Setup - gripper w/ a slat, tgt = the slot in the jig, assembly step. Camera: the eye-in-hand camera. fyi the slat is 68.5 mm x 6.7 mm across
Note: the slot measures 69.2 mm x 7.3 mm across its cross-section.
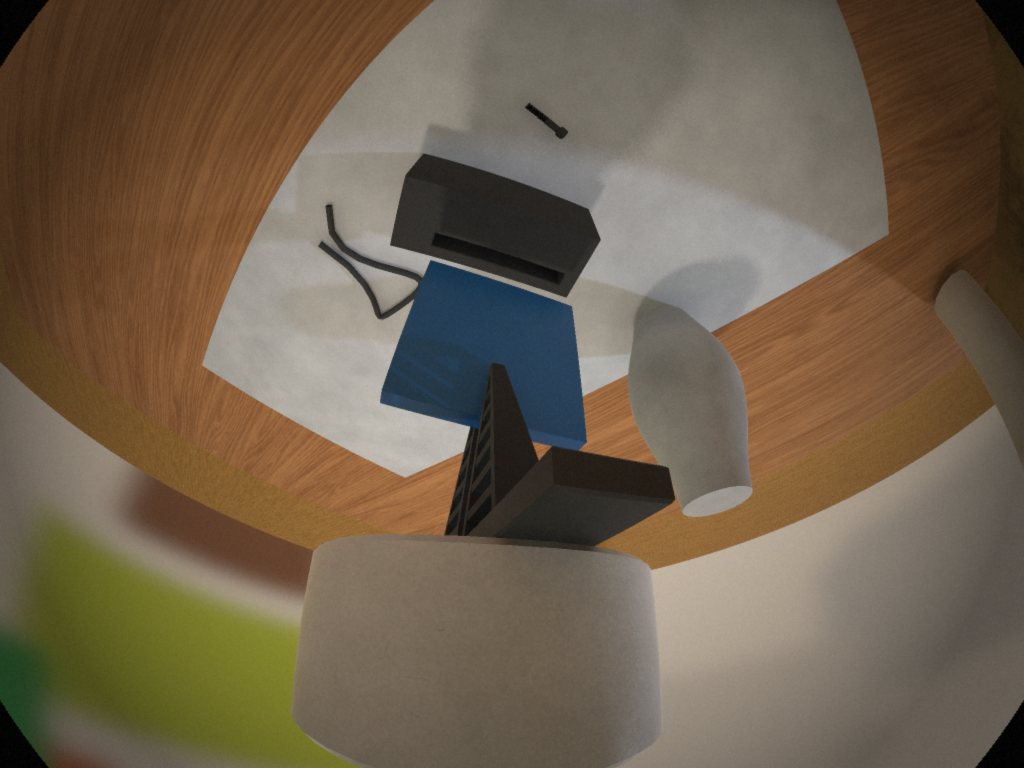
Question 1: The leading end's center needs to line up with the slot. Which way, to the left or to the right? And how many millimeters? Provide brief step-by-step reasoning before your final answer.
Leading end at [501, 287], slot at [499, 258]
Gap along the axis ≈ 23.6 mm
Pushed straight in, it lands at [502, 261]
Its miss has a component of 3.5 px to the right
Scale that way ≈ 1.99 px/mm
Offset = 3.5 / 1.99 = 1.8 mm
=> 1.8 mm left
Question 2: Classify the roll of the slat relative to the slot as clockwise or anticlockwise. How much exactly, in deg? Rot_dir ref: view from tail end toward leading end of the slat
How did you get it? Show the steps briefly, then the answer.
Across its leading end, its midline runs from [428, 265] to [568, 310]
Matched to the slot, that would run from [428, 265] to [568, 310]
So it's rolled about 0°
=> 0°
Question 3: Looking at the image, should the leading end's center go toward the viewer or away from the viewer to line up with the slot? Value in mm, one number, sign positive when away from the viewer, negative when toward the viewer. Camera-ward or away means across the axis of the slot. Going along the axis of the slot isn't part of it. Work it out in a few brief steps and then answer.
Leading end at [501, 287], slot at [499, 258]
Gap along the axis ≈ 23.6 mm
Pushed straight in, it lands at [502, 261]
Its miss has a component of 2.4 px away from the viewer
Scale that way ≈ 1.68 px/mm
Offset = 2.4 / 1.68 = 1.4 mm
=> -1.4
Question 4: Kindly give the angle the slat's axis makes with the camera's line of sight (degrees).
35
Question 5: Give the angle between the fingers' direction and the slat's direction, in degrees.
2
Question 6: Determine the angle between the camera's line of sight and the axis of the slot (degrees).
31
